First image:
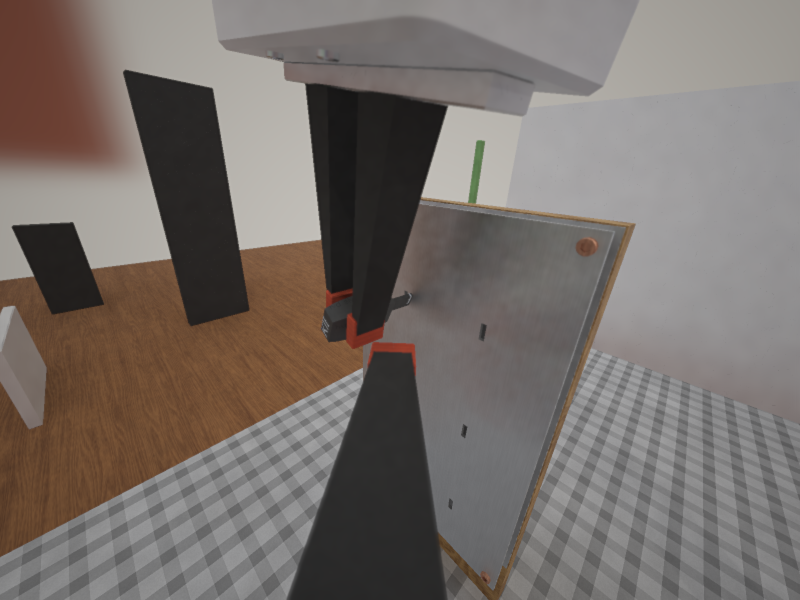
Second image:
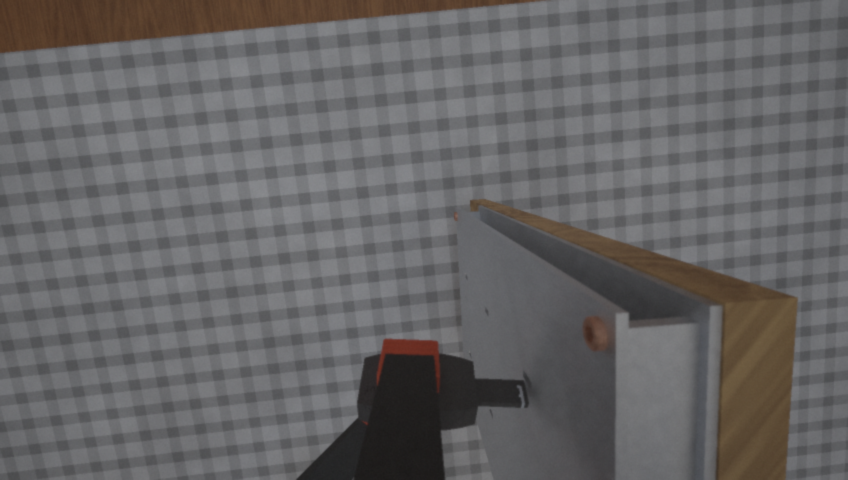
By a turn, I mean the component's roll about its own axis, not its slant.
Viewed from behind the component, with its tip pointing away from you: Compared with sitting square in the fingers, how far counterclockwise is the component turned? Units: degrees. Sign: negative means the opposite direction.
-15
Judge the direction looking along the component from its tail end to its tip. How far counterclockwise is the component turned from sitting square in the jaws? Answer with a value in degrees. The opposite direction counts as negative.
-15
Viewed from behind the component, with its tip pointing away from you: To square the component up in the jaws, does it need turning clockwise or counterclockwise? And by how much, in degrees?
counterclockwise, 15 deg
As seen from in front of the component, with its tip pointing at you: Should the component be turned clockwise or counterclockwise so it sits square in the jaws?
clockwise
